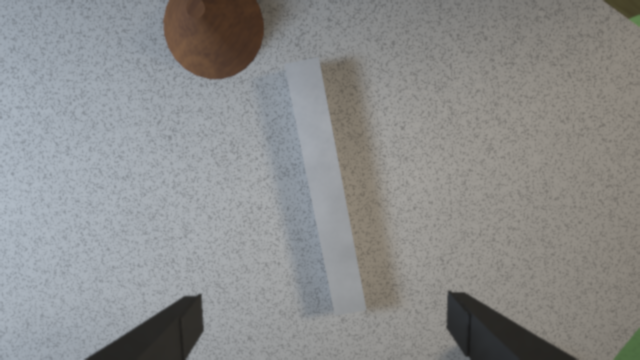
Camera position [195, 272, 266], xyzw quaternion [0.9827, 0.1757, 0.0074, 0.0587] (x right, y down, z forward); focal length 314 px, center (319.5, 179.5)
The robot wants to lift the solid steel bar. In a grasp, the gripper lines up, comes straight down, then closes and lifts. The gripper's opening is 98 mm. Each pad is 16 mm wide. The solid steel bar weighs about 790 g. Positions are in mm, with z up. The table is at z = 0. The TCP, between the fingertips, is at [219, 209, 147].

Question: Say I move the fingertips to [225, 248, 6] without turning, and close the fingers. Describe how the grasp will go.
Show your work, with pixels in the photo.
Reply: Open fingertips: [287, 182] and [405, 181]
Their height above the table: 6 mm
Way in: clear.
The fingers overlap it by 13 mm from their tips.
Width at the pads: 27 mm
Once gripped, the pads press on it head-on.
Weight: about 790 g
Center of mass: [327, 190], 7 mm horizontally from the middle of where it's gripped
The pads can hold that.
Answer: It's held firmly, and lifts cleanly.

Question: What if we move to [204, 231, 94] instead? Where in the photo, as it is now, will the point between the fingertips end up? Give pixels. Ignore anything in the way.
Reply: [312, 217]

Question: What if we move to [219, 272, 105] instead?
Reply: [366, 157]

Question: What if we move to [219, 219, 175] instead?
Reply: [336, 329]

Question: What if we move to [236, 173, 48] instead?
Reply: [327, 289]
